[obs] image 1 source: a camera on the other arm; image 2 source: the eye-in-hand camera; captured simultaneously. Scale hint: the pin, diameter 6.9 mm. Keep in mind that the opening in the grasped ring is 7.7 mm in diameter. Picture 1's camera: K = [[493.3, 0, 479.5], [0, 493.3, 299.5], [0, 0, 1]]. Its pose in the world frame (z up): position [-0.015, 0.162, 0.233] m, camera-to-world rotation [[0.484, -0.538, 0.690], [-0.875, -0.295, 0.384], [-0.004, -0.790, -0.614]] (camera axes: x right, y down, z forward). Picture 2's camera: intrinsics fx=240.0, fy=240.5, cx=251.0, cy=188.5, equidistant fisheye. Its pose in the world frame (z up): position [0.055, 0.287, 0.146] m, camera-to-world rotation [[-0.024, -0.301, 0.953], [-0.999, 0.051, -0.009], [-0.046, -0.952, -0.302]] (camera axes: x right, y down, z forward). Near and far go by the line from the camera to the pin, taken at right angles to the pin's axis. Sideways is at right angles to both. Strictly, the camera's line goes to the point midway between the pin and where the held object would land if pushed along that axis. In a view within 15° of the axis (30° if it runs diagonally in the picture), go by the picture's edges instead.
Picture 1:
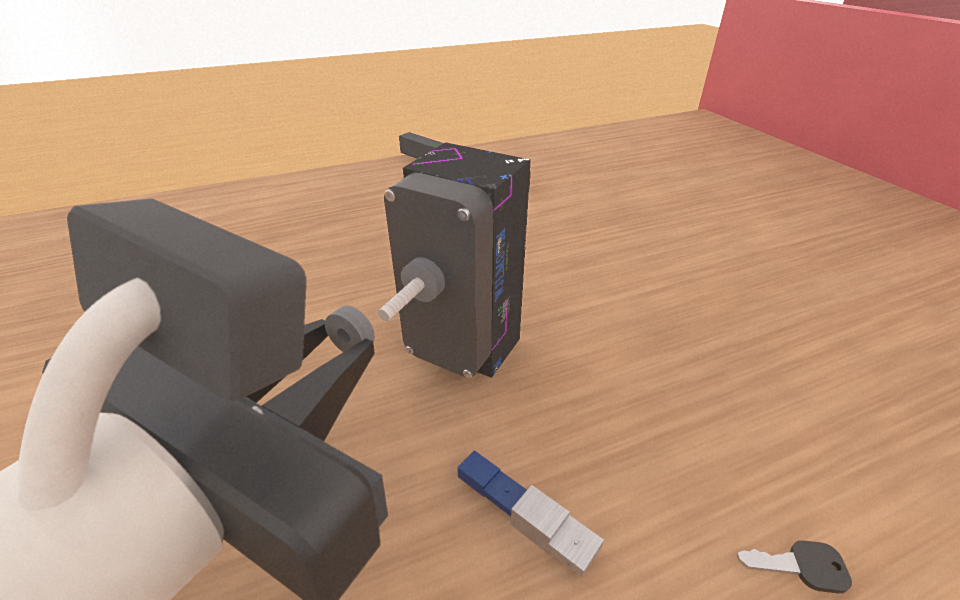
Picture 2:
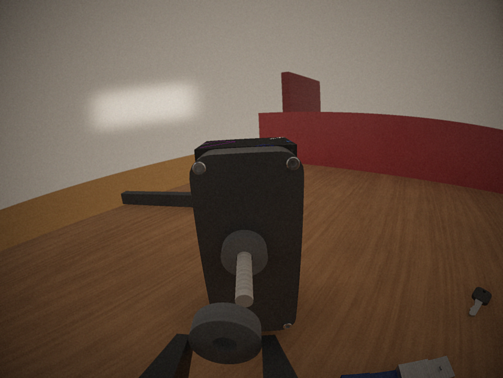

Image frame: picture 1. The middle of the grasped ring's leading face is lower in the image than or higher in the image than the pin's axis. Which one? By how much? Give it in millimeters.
4.9 mm higher
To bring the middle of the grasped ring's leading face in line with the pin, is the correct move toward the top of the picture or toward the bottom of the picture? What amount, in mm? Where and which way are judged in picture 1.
4.9 mm down
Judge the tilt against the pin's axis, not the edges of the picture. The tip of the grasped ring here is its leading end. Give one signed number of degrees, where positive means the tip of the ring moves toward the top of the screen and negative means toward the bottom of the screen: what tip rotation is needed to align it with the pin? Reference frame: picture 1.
3
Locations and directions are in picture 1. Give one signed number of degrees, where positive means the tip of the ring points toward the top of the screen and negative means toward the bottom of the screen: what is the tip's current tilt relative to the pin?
-3
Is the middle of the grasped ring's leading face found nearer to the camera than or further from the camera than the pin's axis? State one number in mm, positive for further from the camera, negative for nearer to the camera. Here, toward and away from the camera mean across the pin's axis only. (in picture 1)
3.1
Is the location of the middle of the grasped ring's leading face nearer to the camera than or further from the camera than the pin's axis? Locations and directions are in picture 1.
Further
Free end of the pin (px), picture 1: [383, 315]
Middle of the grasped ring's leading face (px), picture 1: [356, 325]
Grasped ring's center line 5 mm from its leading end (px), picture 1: [348, 331]
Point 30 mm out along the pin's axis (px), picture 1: [341, 353]
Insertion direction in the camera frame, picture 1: [0.48, -0.54, 0.69]
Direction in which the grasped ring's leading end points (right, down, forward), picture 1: [0.50, -0.49, 0.71]
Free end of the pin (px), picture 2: [244, 301]
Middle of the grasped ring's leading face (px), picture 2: [226, 326]
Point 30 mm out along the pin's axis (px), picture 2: [244, 369]
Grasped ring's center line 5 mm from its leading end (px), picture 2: [225, 337]
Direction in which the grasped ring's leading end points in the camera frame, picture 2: [0.00, -0.25, 0.97]
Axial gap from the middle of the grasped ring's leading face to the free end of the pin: 13.1 mm
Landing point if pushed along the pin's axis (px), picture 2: [228, 300]
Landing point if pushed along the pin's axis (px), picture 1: [373, 310]
